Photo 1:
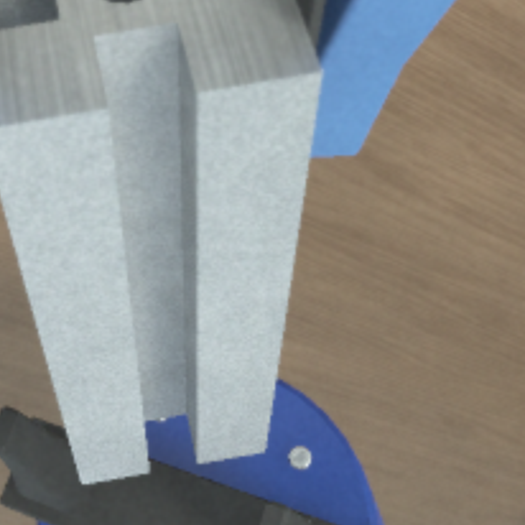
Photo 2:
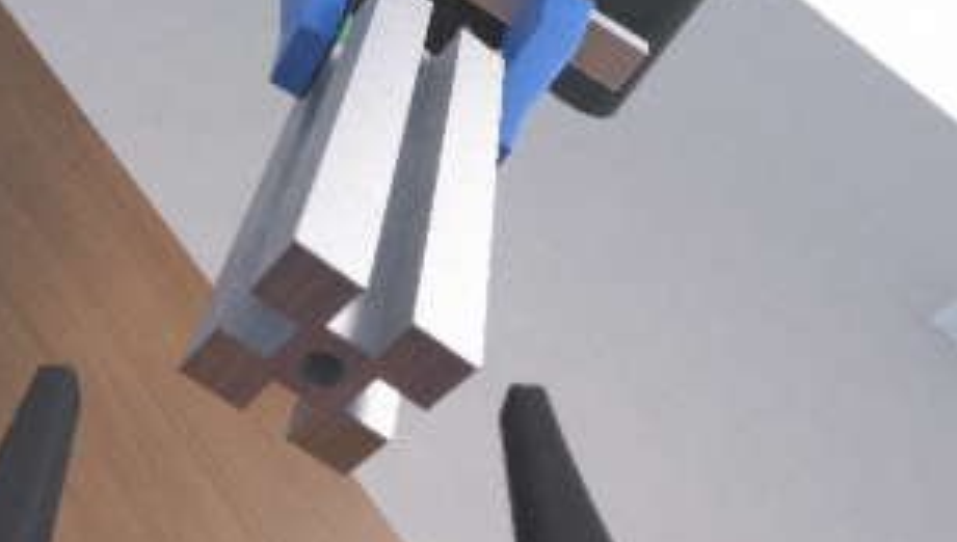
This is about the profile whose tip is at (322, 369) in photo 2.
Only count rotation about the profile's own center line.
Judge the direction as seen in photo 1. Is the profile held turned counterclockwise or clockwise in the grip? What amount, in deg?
Counterclockwise, 7.3 degrees
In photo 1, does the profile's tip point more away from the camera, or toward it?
Away
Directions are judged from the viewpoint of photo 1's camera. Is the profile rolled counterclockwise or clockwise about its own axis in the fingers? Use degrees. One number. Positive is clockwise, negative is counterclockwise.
-7.3
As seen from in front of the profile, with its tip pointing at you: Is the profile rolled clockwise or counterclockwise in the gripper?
Clockwise
